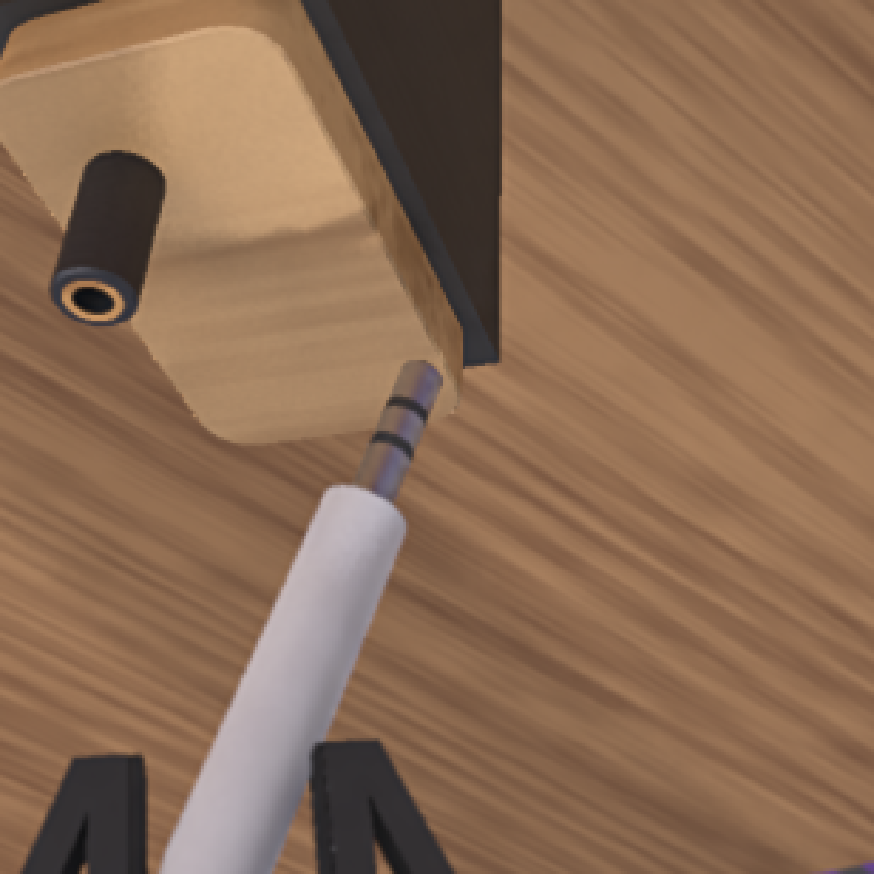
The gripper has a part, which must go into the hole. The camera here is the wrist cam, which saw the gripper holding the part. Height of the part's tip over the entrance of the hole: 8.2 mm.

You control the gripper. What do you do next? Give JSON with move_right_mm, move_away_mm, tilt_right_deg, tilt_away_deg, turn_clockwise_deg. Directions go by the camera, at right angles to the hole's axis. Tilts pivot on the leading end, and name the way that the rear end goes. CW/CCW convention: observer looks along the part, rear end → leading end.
{"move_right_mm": -28.9, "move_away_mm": 8.9, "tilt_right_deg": 16, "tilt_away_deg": -3, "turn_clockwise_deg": 0}
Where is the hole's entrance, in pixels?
(92, 300)
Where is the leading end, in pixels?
(424, 370)
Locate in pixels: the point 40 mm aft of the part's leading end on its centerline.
(221, 856)
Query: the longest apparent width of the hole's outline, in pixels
45 px
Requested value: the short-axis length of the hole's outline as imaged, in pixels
27 px
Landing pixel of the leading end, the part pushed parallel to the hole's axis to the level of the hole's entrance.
(428, 292)
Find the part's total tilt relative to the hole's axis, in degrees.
16°
